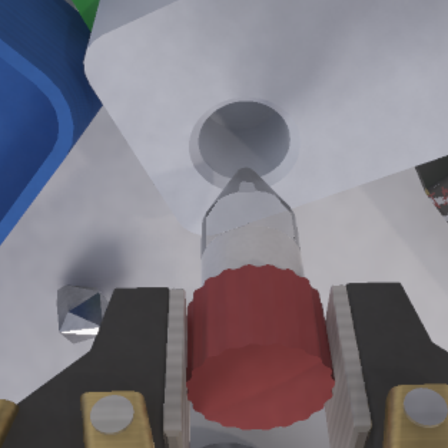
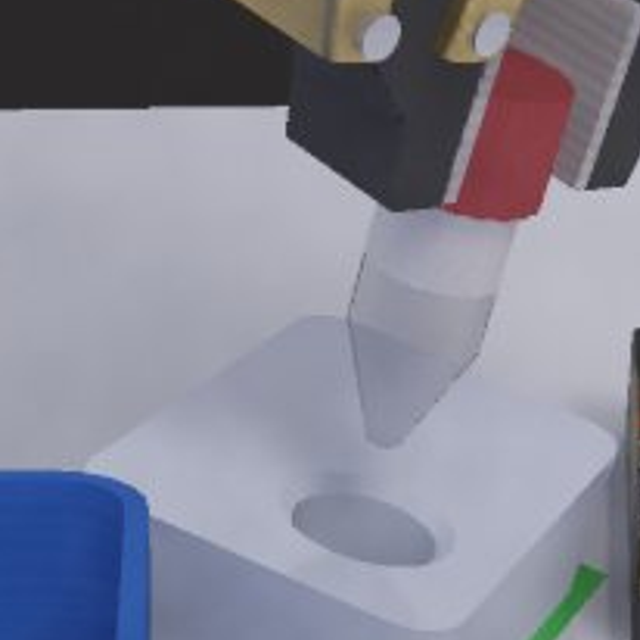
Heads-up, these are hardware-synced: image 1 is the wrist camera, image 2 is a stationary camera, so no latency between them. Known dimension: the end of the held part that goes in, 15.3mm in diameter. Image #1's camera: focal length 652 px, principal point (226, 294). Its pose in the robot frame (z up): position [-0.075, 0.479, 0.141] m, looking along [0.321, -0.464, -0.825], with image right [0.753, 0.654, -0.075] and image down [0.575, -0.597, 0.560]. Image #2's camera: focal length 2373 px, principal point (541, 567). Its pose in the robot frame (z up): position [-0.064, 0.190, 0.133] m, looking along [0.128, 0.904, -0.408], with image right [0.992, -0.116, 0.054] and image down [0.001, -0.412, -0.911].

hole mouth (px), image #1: (244, 147)
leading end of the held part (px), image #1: (245, 176)
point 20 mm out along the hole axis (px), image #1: (249, 217)
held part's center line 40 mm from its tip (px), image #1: (258, 359)
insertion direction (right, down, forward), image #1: [-0.02, -0.73, 0.68]
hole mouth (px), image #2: (368, 518)
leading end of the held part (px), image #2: (382, 440)
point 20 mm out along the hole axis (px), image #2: (411, 364)
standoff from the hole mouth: 10 mm
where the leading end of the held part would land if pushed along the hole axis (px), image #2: (361, 515)
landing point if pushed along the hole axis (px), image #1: (243, 144)
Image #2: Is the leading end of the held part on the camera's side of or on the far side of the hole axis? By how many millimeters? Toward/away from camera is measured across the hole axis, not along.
0 mm
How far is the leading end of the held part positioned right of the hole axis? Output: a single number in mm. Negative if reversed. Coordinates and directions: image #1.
0
